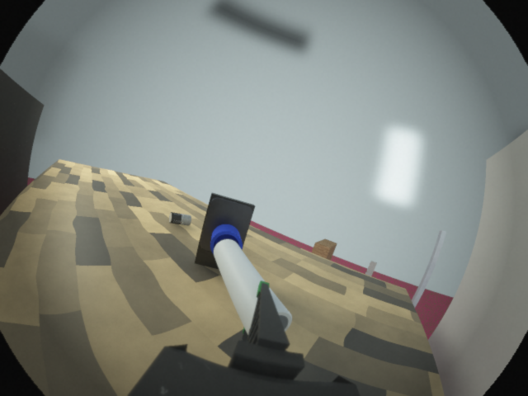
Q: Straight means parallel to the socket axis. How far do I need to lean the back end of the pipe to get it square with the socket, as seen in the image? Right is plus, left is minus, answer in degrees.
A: -11°

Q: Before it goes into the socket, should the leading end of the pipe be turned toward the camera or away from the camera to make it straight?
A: away

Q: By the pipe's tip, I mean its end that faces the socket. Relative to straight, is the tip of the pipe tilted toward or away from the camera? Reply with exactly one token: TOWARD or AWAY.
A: TOWARD
